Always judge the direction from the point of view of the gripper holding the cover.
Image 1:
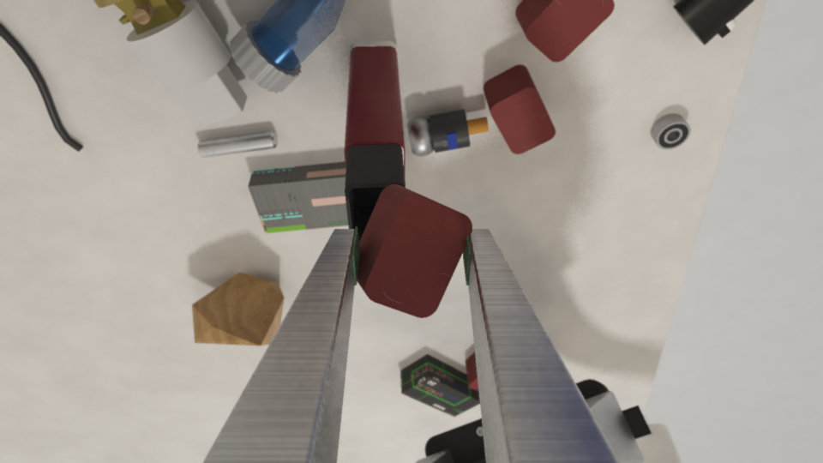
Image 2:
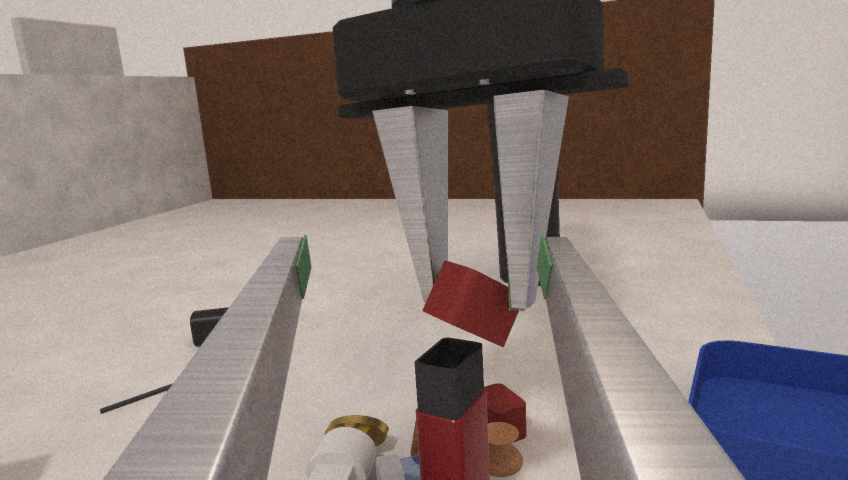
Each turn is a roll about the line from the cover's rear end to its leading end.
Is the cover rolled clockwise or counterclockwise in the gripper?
Clockwise
